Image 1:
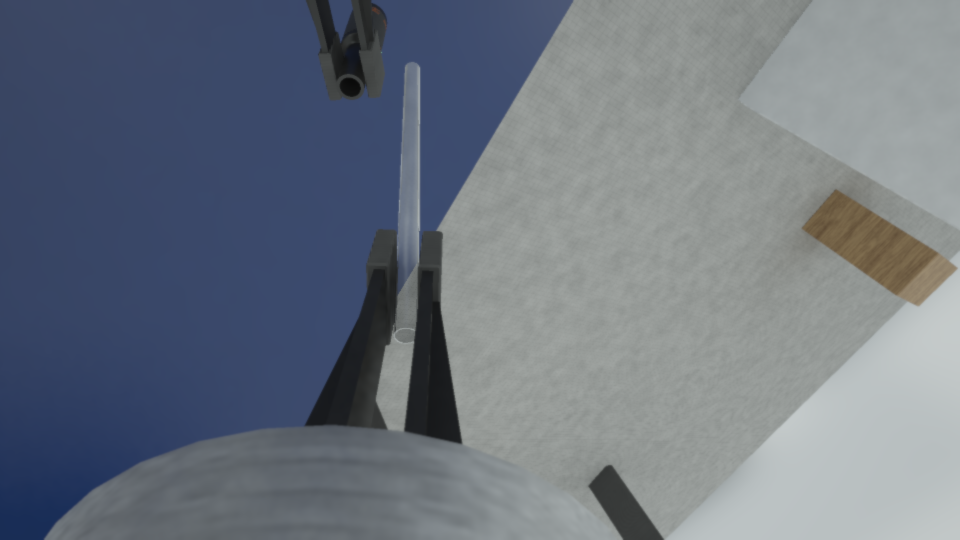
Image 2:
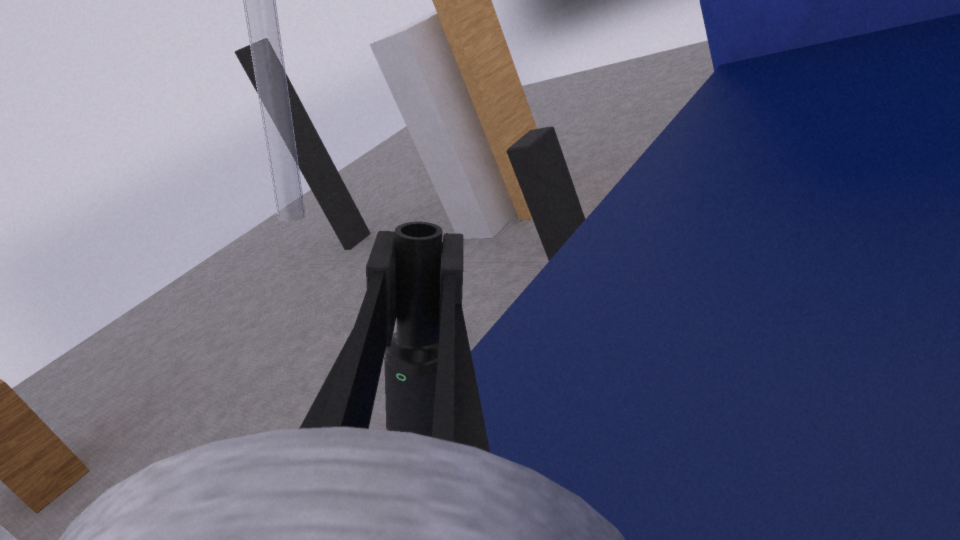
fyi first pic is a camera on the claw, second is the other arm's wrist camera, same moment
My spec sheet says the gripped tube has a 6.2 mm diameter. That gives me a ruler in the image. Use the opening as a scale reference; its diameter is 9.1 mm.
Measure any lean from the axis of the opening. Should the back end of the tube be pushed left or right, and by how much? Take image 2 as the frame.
Right, 3°
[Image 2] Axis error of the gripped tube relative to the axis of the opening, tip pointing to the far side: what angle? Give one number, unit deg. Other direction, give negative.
-1
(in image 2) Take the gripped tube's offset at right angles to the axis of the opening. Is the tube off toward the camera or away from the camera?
toward the camera
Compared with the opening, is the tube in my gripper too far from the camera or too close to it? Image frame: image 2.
It's too close to the camera.
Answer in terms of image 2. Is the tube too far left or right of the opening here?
left
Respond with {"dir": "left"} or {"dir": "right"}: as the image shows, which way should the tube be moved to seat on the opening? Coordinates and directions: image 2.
{"dir": "right"}
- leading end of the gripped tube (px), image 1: (412, 69)
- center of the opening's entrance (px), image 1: (350, 87)
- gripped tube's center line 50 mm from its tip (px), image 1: (410, 134)
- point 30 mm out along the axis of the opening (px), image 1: (339, 123)
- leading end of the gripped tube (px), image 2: (291, 216)
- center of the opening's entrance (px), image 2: (418, 230)
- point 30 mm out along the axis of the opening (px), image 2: (418, 109)
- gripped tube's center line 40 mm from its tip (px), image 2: (263, 30)
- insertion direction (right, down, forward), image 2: [-0.05, 0.90, 0.44]
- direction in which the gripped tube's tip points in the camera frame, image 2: [0.00, 0.90, 0.44]
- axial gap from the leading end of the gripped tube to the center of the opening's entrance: 6 mm
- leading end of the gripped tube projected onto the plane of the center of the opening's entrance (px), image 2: (294, 240)
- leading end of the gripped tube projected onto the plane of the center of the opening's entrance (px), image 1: (413, 62)
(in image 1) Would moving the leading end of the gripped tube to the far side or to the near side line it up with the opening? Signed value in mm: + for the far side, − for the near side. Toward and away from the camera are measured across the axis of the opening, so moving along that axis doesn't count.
19
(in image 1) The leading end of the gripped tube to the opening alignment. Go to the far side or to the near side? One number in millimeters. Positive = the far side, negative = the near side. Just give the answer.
19
